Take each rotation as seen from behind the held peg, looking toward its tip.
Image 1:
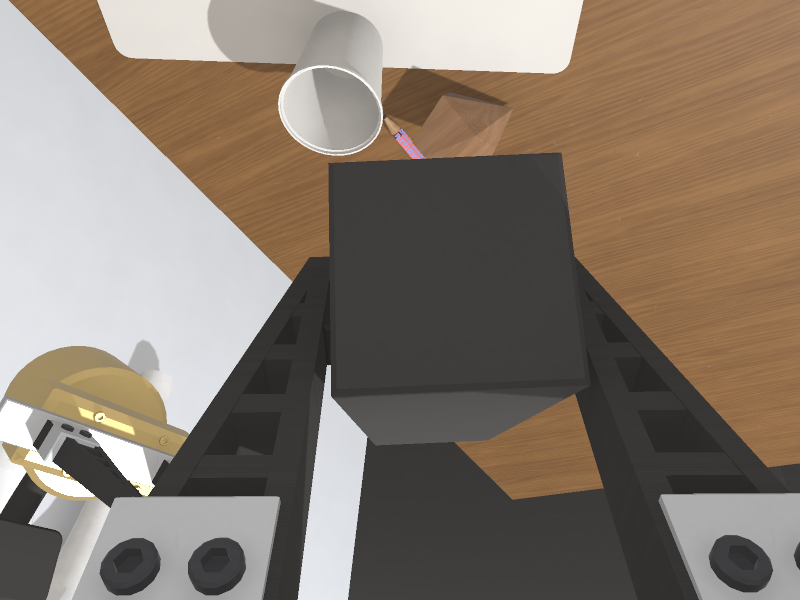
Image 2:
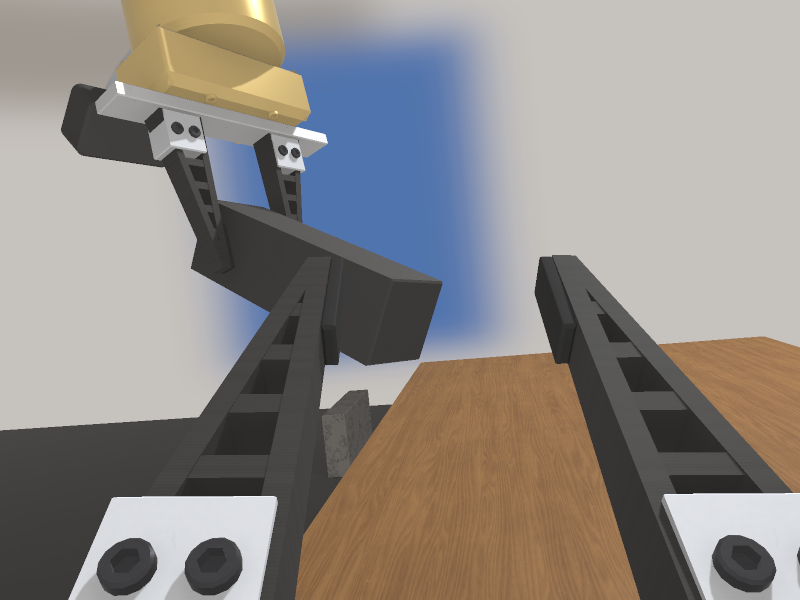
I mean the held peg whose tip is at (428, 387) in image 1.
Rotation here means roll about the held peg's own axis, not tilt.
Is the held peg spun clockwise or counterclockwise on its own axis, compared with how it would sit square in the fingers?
counterclockwise
